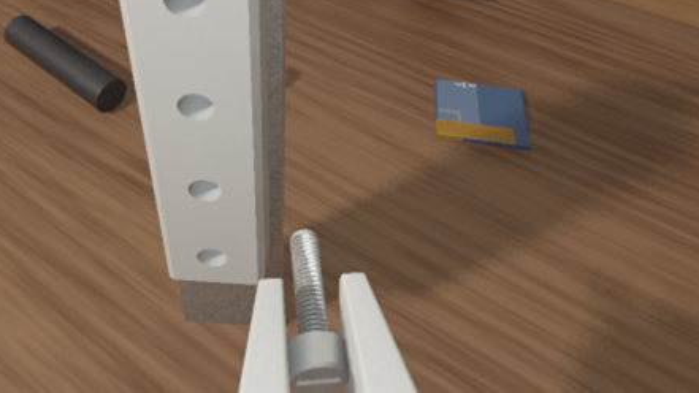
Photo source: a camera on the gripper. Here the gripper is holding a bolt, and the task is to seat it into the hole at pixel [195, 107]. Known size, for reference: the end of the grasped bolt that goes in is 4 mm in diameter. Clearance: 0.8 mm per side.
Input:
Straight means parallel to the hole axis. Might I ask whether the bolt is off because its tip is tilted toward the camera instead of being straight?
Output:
No
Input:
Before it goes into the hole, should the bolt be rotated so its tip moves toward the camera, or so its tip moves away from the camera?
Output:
It should be rotated so its tip moves toward the camera.
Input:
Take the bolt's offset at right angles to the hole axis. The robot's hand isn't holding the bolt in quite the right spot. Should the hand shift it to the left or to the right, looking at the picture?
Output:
It should shift it to the left.
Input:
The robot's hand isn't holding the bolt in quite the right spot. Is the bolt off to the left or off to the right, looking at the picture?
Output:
It's off to the right.
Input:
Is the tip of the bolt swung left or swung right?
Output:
It's swung left.
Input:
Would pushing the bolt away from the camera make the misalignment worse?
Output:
Yes
